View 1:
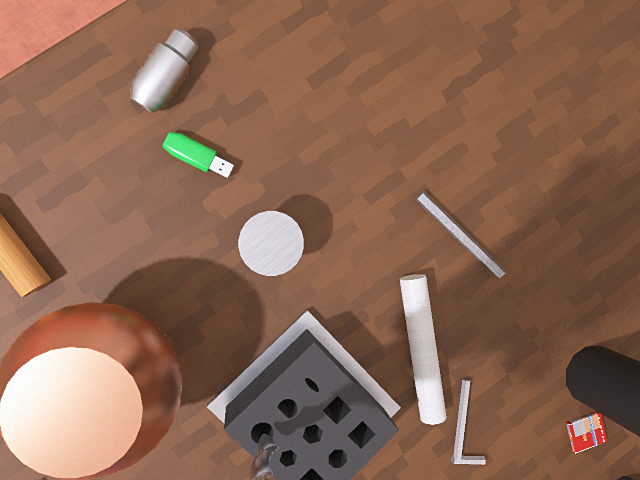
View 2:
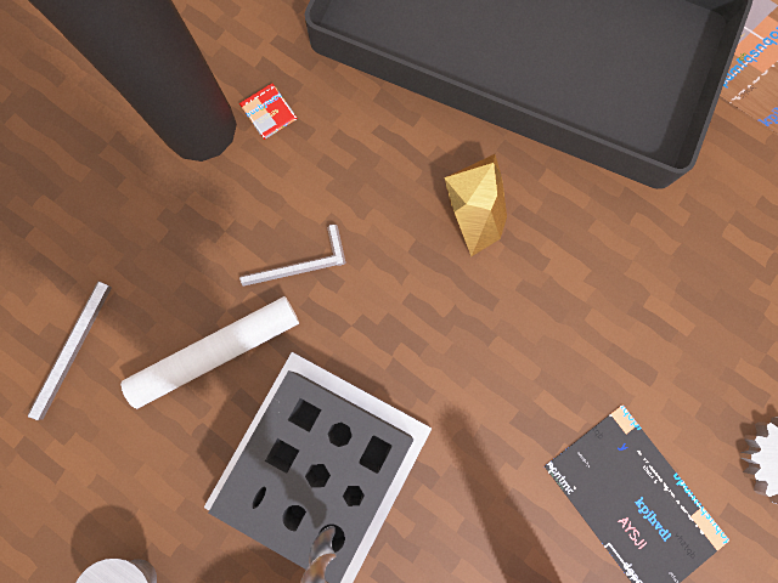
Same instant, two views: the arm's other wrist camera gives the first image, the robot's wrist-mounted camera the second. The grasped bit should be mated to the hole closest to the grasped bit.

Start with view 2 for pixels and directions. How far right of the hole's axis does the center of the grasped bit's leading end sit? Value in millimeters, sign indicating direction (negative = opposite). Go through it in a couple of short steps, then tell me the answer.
Leading end at (327, 536), hole at (331, 538)
Gap along the axis ≈ 10.3 mm
Pushed straight in, it lands at (329, 531)
Its miss has a component of 2.0 px left
Scale that way ≈ 2.2 px/mm
Offset = 2.0 / 2.2 = 0.9 mm
Answer: -0.9
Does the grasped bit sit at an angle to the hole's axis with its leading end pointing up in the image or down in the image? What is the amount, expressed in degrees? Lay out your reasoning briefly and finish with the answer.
Leading end at (327, 536)
30 mm back along its center line: (319, 568)
If it were straight, that would be at (320, 555)
The difference has a component of 14.0 px down in the image
At about 2.74 px/mm, that's 14.0 / 2.74 = 5.1 mm
Its rear end leans asin(5.1 / 30) = 10° that way, so its leading end points up in the image
Answer: up, 10°
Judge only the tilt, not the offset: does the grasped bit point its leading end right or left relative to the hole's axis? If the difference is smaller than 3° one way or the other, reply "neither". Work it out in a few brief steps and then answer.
Leading end at (327, 536)
30 mm back along its center line: (319, 568)
If it were straight, that would be at (320, 555)
The difference has a component of 0.9 px left
At about 2.58 px/mm, that's 0.9 / 2.58 = 0.3 mm
Its rear end leans asin(0.3 / 30) = 1° that way, so its leading end points right
Answer: neither
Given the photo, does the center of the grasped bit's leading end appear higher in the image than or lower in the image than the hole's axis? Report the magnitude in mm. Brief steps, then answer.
Leading end at (327, 536), hole at (331, 538)
Gap along the axis ≈ 10.3 mm
Pushed straight in, it lands at (329, 531)
Its miss has a component of 7.3 px up in the image
Scale that way ≈ 2.32 px/mm
Offset = 7.3 / 2.32 = 3.1 mm
Answer: higher, 3.1 mm
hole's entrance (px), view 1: (262, 433)
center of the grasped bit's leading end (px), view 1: (269, 442)
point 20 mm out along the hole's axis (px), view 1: (263, 451)
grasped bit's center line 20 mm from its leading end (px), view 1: (265, 458)
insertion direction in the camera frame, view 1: [-0.16, -0.07, 0.99]
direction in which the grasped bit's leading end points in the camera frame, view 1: [0.00, 0.00, 1.00]
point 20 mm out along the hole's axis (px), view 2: (327, 550)
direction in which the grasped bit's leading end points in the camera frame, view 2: [0.00, 0.00, 1.00]
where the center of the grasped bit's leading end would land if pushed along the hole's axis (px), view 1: (268, 433)
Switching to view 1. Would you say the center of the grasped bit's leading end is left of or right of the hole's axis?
right
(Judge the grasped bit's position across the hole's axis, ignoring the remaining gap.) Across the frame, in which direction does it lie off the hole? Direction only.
right
